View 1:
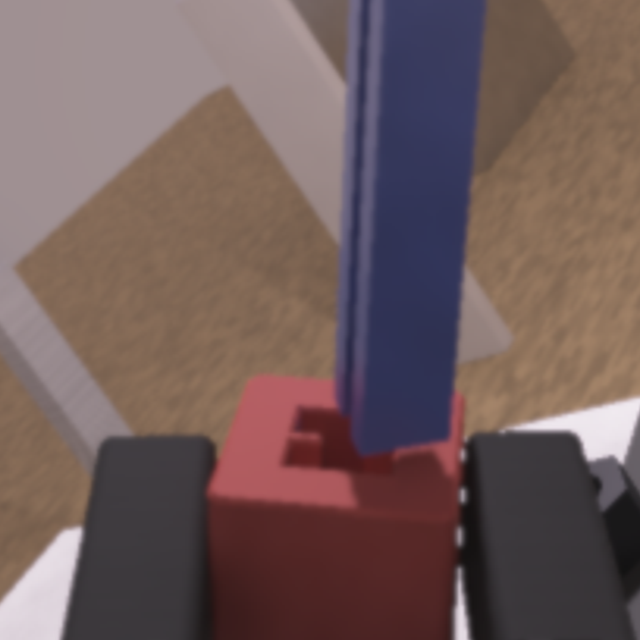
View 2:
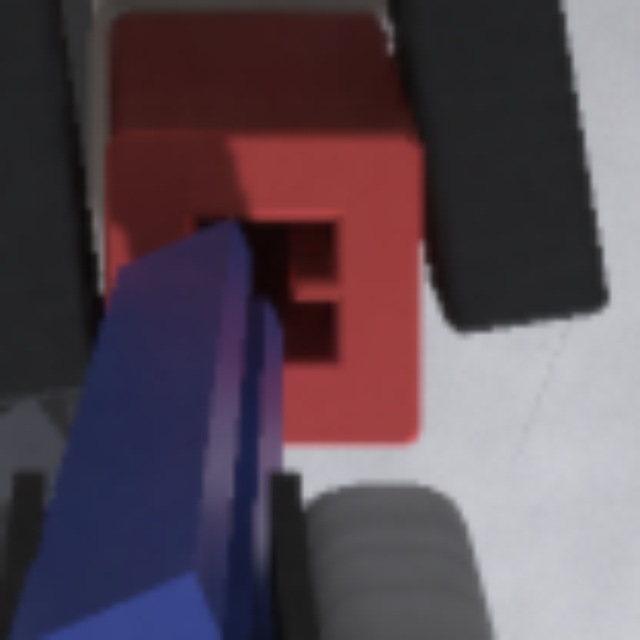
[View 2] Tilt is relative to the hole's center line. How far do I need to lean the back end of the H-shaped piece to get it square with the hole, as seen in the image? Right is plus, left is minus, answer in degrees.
2°
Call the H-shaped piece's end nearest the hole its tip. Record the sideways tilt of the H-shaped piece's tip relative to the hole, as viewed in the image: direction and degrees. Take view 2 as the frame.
Right, 2°
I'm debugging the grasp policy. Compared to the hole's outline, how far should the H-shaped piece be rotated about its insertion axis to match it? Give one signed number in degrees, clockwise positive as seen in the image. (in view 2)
24°
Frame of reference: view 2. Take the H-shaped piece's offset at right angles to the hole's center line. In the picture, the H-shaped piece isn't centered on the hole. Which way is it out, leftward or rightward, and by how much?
Leftward, 4 mm
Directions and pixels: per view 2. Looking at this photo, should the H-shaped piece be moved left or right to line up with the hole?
It should be moved right.
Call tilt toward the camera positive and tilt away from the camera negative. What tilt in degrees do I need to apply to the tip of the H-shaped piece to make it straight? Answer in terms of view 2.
+6°
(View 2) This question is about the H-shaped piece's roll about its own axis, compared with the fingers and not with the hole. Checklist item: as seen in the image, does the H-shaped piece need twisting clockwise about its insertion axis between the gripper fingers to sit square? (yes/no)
Yes
